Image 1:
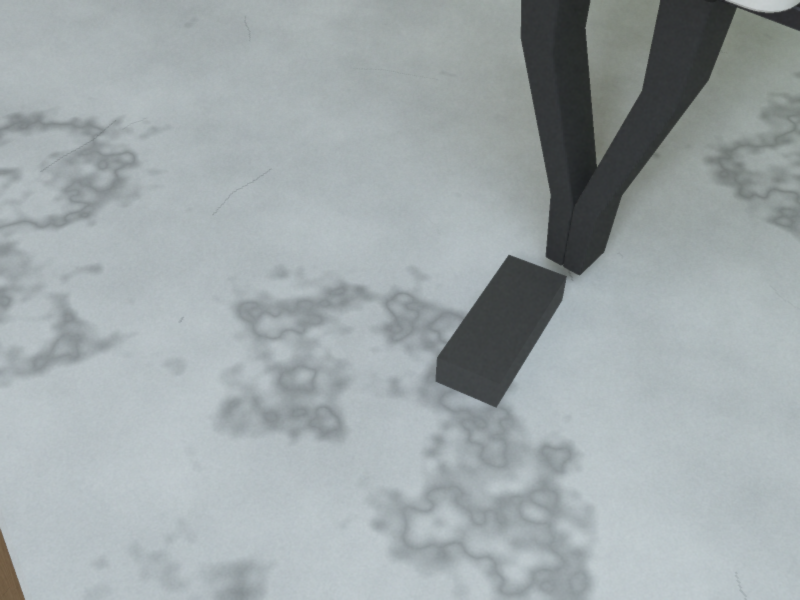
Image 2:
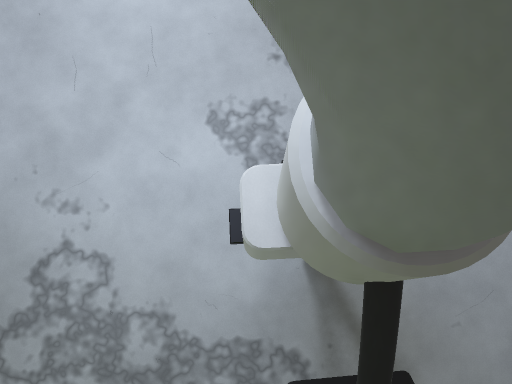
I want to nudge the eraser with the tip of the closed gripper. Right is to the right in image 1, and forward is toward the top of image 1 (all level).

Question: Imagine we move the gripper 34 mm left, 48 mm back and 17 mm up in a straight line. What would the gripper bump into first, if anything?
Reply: The eraser
